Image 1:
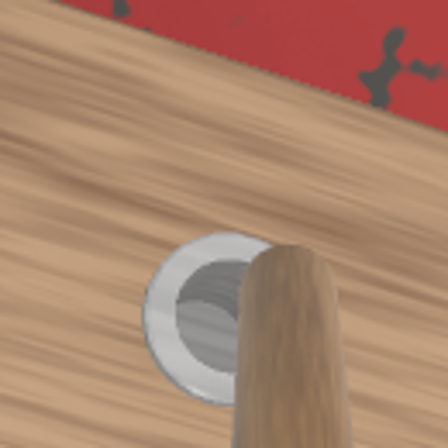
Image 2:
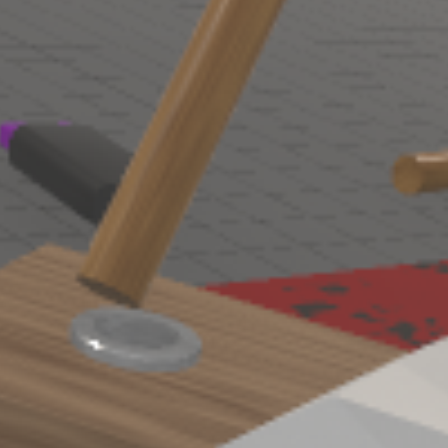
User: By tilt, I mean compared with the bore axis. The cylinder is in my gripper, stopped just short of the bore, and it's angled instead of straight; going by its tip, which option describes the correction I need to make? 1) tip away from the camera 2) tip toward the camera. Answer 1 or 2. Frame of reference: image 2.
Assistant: 1
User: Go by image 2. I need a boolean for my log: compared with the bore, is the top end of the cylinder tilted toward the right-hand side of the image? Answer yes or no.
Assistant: yes
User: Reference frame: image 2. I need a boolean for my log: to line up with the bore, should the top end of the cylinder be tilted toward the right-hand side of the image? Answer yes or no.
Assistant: no
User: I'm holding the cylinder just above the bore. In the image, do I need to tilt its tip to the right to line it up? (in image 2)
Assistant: Yes
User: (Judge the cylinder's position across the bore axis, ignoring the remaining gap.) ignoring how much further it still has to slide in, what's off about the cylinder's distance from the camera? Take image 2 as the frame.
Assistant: it's too close
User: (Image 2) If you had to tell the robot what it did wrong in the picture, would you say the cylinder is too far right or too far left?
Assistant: I'd say it's too far left.
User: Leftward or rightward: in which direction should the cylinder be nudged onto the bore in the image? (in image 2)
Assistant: Rightward
